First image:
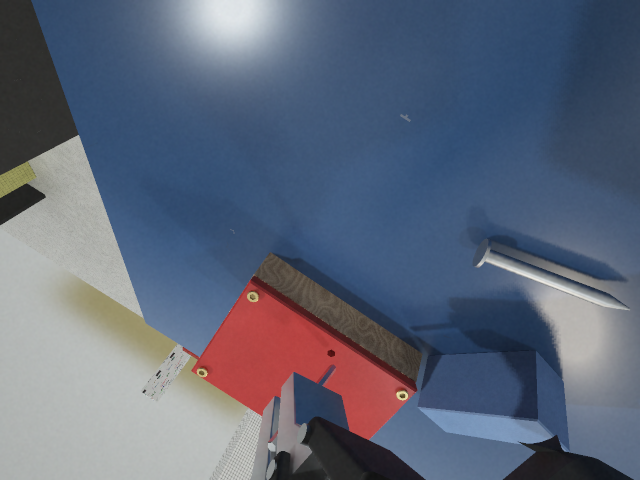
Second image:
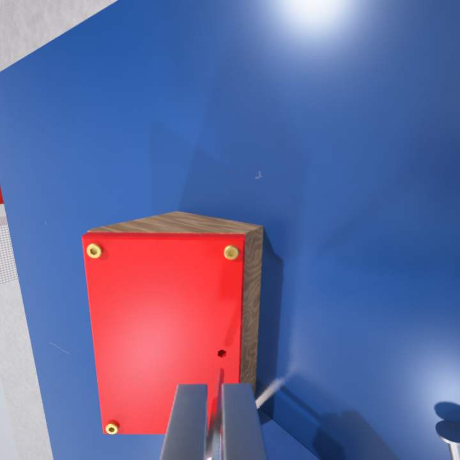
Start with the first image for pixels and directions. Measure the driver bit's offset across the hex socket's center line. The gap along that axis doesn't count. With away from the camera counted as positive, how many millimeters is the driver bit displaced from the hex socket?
1.5 mm
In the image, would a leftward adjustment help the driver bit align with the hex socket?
Yes
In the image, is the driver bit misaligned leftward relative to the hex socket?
No
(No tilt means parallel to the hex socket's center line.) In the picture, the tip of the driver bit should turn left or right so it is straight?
left
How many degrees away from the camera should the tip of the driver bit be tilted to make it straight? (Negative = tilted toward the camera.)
-8°
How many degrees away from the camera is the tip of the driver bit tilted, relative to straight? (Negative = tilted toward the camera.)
8°
